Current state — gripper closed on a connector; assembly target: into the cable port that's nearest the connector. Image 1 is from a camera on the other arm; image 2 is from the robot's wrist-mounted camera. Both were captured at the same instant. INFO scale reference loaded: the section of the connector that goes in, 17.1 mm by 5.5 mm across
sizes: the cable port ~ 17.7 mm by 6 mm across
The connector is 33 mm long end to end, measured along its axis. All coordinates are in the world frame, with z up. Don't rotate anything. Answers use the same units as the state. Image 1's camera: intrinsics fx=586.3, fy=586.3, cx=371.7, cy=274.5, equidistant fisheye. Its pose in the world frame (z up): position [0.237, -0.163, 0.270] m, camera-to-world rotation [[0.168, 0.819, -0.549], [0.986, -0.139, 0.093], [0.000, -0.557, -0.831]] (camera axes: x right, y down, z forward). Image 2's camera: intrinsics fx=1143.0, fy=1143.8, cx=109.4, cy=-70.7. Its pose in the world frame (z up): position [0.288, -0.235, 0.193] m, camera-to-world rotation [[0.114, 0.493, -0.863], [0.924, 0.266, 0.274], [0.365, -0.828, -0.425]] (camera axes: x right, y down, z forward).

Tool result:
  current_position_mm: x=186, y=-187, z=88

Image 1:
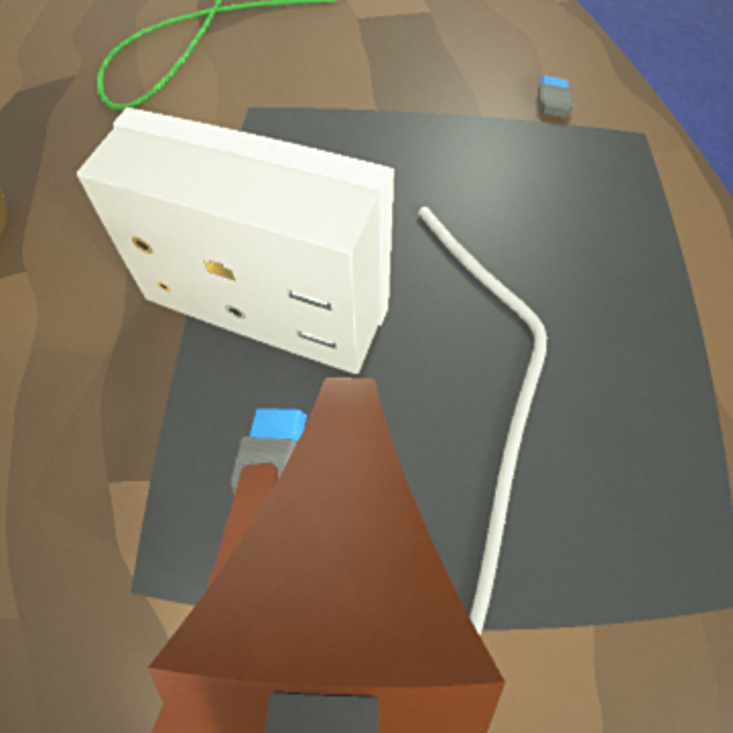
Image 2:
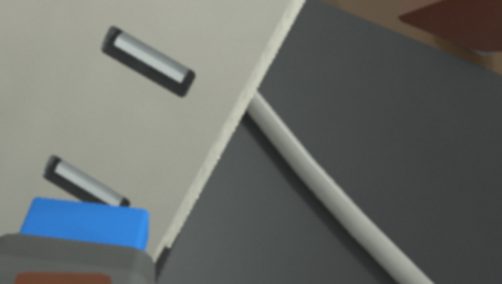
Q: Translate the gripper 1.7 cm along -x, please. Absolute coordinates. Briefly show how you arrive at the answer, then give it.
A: Now at x=186, y=-187, z=88
Move by x=-17, y=0, z=0
x: 186 - 17 = 169
y: -187 + 0 = -187
z: 88 + 0 = 88
Final answer: x=169, y=-187, z=88
